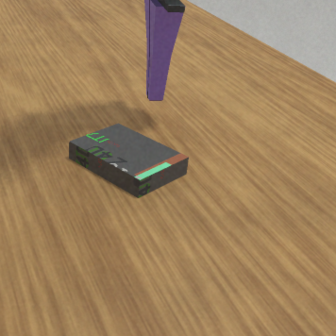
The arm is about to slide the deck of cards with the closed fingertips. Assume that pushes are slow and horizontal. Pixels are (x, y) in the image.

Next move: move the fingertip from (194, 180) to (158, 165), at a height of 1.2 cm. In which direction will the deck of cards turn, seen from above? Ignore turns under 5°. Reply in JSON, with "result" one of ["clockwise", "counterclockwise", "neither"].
{"result": "neither"}
